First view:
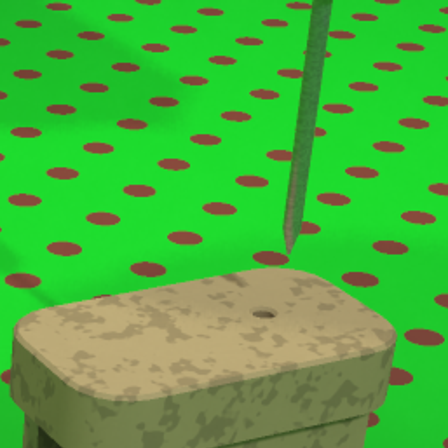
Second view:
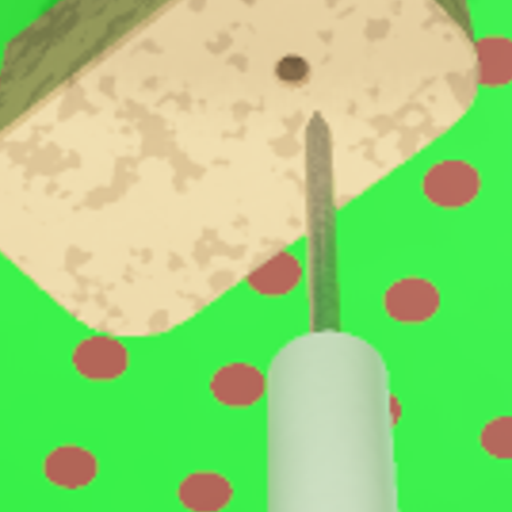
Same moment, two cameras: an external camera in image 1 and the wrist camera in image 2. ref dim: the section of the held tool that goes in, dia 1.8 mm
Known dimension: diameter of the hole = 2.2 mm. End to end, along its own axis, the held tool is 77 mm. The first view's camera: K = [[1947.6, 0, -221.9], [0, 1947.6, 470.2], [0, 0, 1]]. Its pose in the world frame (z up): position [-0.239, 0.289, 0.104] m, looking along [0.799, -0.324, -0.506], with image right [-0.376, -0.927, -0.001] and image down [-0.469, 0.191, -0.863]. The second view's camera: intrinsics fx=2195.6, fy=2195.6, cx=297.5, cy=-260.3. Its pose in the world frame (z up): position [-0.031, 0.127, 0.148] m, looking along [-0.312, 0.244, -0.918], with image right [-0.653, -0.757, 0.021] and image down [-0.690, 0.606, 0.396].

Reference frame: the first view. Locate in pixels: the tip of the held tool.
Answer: (288, 254)
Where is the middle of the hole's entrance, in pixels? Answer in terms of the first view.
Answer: (263, 312)
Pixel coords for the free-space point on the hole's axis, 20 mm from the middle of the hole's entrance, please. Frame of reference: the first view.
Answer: (289, 123)
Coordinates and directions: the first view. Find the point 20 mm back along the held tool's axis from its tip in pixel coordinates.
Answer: (315, 57)
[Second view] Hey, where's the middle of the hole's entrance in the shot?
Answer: (291, 71)
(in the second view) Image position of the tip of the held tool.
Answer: (316, 111)
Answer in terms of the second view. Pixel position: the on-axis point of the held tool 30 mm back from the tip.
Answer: (328, 411)
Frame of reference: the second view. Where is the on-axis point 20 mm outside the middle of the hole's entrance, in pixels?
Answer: (297, 247)
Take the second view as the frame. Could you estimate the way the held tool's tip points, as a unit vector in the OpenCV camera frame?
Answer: [-0.01, -0.38, 0.93]
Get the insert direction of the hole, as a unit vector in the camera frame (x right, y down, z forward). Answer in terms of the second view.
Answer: [-0.02, -0.40, 0.92]
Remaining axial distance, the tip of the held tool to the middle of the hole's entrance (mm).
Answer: 6.3 mm
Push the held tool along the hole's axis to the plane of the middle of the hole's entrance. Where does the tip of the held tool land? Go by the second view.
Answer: (314, 61)
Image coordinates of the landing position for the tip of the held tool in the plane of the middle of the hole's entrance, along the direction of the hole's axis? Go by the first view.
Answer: (280, 311)
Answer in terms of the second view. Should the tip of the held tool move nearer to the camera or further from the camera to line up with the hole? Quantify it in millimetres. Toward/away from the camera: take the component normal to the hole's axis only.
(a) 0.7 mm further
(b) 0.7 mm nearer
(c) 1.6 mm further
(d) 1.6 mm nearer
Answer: a
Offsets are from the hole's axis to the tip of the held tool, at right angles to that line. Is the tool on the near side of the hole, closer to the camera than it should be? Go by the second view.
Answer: Yes
